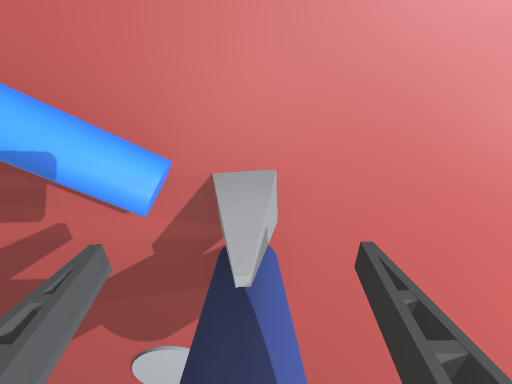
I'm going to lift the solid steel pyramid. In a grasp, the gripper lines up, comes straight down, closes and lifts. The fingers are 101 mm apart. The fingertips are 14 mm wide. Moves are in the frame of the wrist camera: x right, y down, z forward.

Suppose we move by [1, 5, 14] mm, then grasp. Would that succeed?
Yes

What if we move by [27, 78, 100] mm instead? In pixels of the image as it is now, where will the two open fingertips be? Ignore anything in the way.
[213, 325] and [342, 324]

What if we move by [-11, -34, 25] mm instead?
[112, 176] and [315, 174]

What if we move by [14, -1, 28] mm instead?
[164, 241] and [363, 239]

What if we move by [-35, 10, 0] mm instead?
[19, 281] and [269, 279]

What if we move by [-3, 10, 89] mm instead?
[170, 241] and [306, 239]

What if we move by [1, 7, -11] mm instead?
[91, 285] and [371, 283]

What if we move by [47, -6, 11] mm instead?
[226, 237] and [452, 235]
